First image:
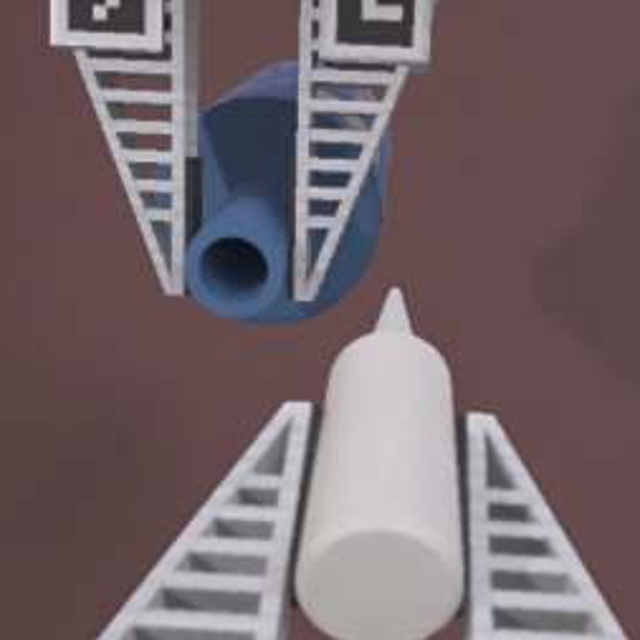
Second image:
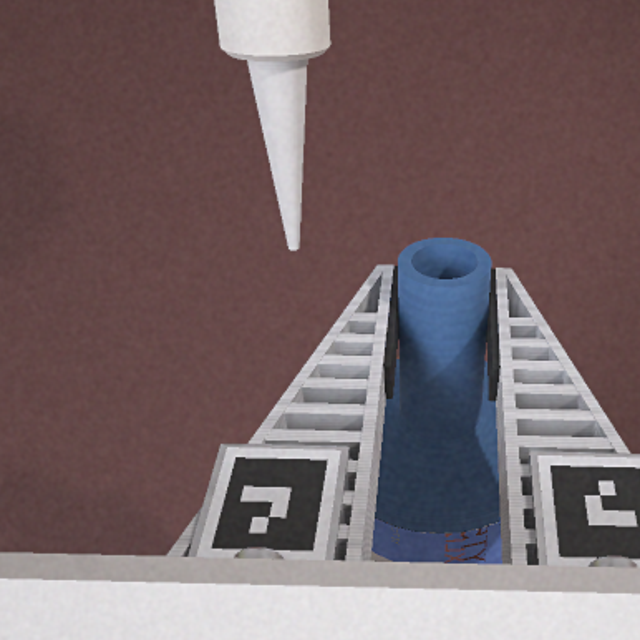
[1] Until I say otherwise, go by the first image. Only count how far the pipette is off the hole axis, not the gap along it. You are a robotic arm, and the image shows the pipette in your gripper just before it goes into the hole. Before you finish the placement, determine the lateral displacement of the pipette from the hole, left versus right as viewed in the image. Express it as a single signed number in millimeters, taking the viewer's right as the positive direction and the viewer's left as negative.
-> +25.0 mm
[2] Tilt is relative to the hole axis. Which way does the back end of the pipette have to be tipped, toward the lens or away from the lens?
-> Toward the lens
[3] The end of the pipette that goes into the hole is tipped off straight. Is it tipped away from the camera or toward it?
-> toward
